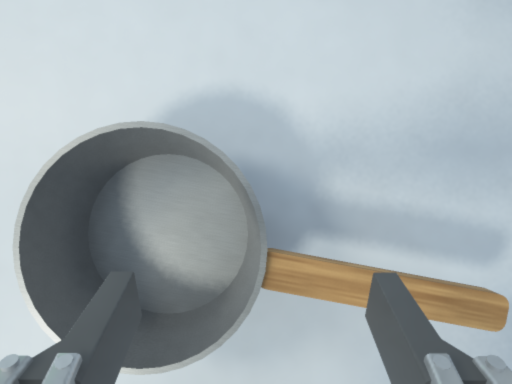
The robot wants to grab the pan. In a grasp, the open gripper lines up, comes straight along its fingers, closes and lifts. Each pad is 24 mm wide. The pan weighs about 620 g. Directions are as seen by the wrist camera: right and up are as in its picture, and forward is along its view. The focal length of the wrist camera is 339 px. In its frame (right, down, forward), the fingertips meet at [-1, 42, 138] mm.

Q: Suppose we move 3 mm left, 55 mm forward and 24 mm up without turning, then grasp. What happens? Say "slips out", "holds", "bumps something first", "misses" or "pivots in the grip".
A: pivots in the grip

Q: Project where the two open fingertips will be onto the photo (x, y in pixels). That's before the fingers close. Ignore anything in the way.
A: [166, 223] and [331, 223]
